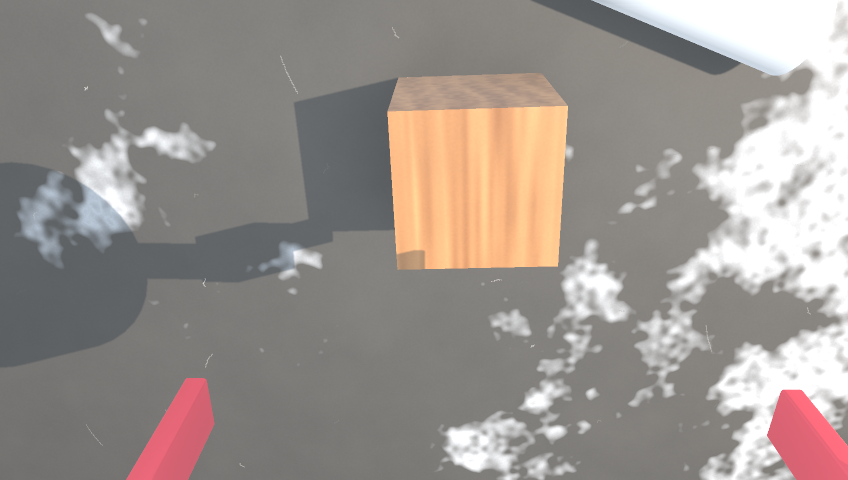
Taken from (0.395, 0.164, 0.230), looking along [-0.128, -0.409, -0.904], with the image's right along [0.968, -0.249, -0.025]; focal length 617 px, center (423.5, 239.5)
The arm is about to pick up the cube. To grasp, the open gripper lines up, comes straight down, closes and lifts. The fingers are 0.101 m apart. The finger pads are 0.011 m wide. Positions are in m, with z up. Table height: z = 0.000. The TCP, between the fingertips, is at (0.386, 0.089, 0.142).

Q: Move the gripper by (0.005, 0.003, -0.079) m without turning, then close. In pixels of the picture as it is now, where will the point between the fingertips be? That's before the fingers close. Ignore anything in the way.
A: (484, 215)

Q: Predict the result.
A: The fingers miss it, and close on air.

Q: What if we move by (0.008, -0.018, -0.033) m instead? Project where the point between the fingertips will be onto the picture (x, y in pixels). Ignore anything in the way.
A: (529, 362)

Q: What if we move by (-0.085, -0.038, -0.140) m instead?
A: (289, 291)
